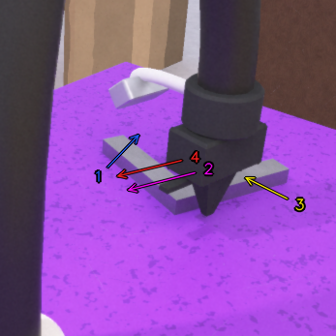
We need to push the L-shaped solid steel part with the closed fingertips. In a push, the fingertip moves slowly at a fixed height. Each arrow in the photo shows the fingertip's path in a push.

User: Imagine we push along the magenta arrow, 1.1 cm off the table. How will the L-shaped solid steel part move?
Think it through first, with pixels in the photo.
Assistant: The push goes from (195, 172) to (128, 189).
In the photo, it goes mostly left.
The center of mass is at (187, 176).
The push's line passes through the center of mass.
Pushing left, through the center of mass, slides it with almost no turn.
Answer: It slides along with almost no turn.
